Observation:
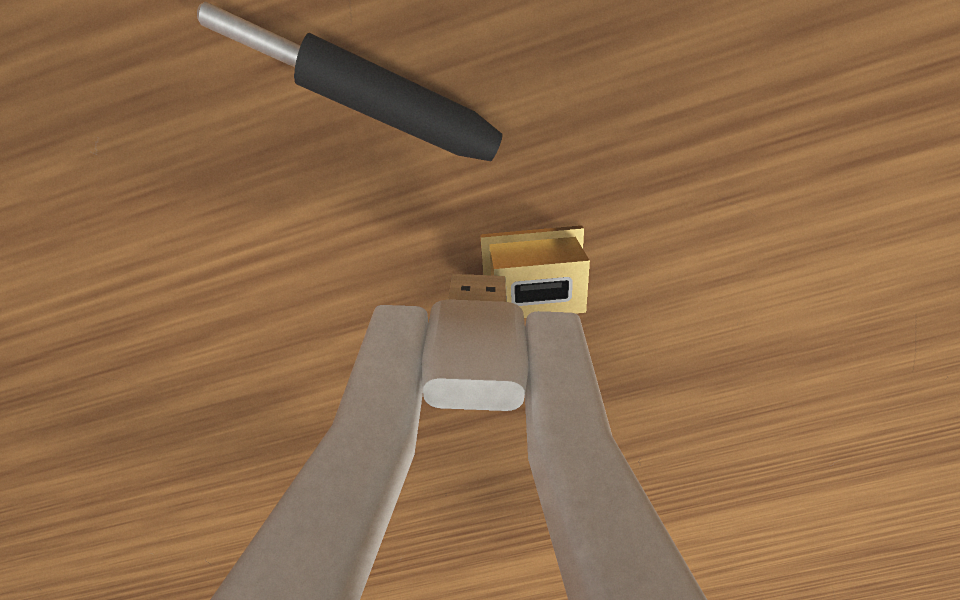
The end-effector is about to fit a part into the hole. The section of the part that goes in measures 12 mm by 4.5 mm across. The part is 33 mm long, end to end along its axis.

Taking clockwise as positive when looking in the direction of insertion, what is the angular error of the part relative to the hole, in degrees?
6°
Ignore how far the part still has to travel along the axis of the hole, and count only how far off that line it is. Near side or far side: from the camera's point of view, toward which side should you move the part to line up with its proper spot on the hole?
Far side
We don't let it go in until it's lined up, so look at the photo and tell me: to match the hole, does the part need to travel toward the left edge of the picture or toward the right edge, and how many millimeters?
Toward the right edge, 14 mm
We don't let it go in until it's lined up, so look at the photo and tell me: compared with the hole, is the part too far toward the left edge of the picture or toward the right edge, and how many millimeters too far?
Toward the left edge, 14 mm
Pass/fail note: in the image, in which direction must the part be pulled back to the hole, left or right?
Right
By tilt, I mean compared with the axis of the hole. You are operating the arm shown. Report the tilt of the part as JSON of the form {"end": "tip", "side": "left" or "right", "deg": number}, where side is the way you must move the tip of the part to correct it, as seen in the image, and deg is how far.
{"end": "tip", "side": "left", "deg": 5}
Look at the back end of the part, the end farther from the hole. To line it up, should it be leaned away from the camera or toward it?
Toward it
